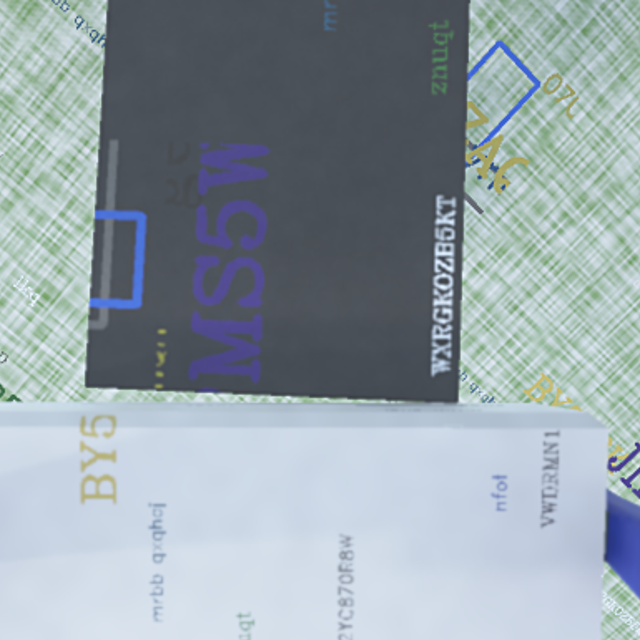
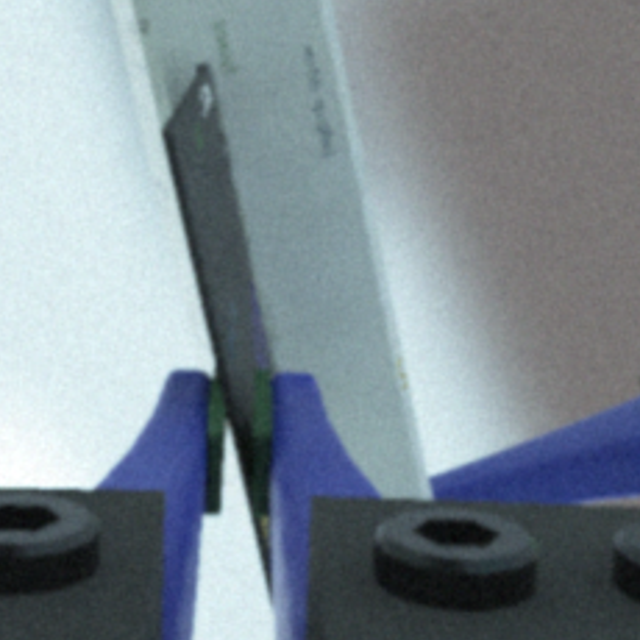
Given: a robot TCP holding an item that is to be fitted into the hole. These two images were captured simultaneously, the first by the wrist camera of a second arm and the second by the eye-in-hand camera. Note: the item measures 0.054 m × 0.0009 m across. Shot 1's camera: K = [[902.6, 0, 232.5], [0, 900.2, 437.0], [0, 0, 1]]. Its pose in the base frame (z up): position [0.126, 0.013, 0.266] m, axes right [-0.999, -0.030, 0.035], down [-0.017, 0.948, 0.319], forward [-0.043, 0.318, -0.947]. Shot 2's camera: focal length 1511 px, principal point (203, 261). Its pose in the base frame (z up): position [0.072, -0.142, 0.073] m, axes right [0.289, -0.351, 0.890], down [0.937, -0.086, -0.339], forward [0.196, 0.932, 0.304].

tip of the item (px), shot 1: (270, 395)
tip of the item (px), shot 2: (246, 263)
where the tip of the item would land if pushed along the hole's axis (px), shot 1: (270, 404)
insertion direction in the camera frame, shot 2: [-0.14, -0.18, 0.97]

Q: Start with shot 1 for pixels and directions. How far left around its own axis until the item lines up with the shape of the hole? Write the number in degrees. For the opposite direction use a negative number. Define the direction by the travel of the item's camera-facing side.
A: 0.0
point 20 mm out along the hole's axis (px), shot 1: (272, 264)
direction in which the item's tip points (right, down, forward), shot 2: [0.03, -0.18, 0.98]

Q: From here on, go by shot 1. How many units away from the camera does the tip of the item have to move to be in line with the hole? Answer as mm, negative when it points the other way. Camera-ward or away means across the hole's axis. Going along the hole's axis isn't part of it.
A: -0.1
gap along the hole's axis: 1.3 mm
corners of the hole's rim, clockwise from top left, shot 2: (195, 70), (208, 67), (291, 439), (279, 442)
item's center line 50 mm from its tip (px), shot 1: (285, 63)
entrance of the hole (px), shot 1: (271, 404)

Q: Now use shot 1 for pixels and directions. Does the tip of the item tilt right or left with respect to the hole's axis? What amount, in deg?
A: left, 2.3 degrees

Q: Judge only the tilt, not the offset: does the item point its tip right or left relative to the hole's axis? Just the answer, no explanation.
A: left
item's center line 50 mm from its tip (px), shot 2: (243, 350)
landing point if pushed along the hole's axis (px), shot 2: (244, 261)

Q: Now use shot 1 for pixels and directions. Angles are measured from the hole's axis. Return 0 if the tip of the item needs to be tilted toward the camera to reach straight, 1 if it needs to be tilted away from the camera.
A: 1

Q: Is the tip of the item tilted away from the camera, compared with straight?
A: No

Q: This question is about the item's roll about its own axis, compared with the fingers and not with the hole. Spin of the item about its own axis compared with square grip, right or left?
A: right
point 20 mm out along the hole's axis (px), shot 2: (271, 289)
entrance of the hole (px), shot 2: (244, 260)
